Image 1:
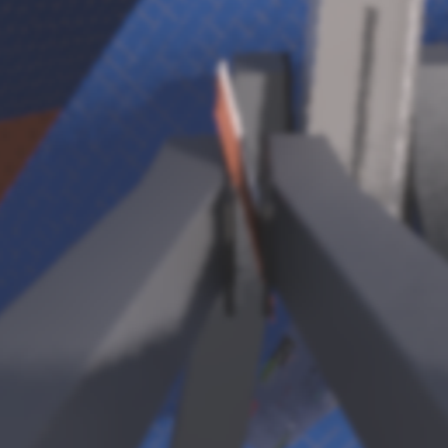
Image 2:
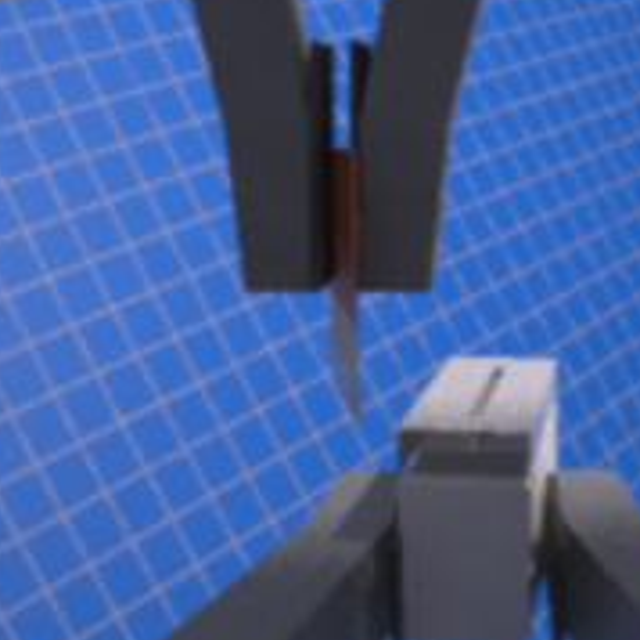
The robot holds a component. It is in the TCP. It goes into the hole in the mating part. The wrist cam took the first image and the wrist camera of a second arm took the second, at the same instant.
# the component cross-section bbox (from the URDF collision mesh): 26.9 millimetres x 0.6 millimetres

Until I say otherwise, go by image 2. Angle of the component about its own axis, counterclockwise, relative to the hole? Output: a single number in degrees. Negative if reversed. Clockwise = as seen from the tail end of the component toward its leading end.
18.1
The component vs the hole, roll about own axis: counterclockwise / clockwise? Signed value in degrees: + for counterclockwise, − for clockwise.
18.1
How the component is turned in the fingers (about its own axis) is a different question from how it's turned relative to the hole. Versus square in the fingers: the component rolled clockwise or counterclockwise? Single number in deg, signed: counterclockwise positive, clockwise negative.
13.1
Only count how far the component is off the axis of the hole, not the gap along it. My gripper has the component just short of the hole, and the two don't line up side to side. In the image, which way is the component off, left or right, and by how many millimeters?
Left, 16.2 mm
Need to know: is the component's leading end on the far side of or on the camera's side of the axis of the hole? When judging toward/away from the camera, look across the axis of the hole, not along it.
camera's side
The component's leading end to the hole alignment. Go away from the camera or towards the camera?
away
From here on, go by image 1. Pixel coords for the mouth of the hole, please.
(362, 110)
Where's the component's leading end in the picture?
(245, 149)
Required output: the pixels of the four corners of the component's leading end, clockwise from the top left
(219, 60), (224, 59), (270, 235), (265, 236)
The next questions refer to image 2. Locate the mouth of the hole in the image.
(486, 389)
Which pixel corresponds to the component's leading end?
(345, 396)
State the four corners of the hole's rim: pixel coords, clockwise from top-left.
(493, 367), (504, 367), (478, 416), (464, 416)
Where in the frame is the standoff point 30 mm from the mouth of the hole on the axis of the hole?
(487, 128)
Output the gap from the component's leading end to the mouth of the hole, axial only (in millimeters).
0.2 mm
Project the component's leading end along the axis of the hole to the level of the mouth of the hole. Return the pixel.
(345, 398)
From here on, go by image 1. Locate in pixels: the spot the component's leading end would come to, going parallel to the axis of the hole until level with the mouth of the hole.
(245, 149)
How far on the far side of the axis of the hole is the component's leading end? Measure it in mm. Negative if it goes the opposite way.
2.7
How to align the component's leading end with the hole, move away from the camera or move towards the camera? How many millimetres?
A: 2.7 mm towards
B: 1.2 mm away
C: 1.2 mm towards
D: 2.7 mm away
A
